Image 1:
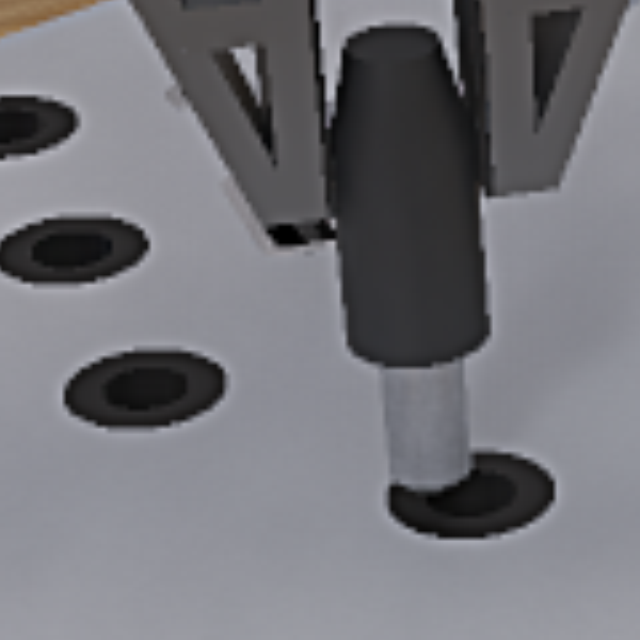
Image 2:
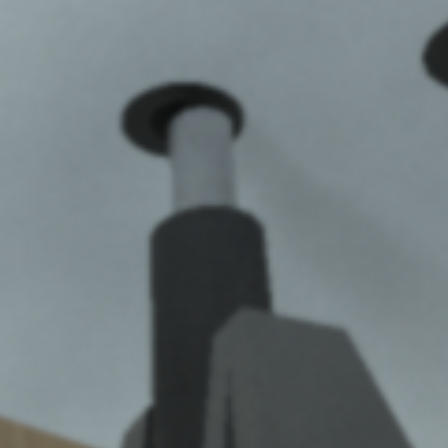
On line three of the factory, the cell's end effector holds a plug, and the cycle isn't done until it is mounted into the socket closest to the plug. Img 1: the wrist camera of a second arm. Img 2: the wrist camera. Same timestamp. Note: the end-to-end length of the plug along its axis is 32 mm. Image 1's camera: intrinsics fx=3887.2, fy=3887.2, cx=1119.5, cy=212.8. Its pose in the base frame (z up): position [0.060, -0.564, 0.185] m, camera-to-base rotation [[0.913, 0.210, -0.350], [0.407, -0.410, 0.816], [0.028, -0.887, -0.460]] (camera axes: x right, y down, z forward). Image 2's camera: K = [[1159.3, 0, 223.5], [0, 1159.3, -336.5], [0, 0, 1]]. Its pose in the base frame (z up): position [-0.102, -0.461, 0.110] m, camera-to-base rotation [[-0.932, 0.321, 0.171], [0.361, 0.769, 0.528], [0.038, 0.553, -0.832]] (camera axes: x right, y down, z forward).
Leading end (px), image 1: (431, 478)
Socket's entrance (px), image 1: (471, 494)
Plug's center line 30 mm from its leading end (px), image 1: (394, 72)
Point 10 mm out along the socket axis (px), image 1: (463, 365)
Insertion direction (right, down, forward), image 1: [-0.03, 0.89, 0.46]
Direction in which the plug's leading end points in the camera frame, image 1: [0.00, 0.90, 0.44]
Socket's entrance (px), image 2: (182, 121)
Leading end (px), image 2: (200, 120)
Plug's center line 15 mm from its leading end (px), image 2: (210, 288)
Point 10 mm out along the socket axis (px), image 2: (183, 226)
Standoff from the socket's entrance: 1 mm
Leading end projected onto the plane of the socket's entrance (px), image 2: (199, 106)
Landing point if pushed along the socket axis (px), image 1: (432, 496)
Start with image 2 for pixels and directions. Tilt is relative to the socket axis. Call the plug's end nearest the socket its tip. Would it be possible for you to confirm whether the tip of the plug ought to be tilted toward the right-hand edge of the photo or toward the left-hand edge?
It ought to be tilted toward the right-hand edge.
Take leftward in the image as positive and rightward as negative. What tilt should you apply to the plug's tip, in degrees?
-2°
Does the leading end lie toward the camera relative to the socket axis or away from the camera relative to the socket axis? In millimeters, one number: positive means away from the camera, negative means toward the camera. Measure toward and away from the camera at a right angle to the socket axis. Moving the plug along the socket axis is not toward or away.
-2
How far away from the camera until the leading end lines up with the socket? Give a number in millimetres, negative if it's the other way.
2
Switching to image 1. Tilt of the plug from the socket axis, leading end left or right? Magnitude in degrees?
Right, 1°
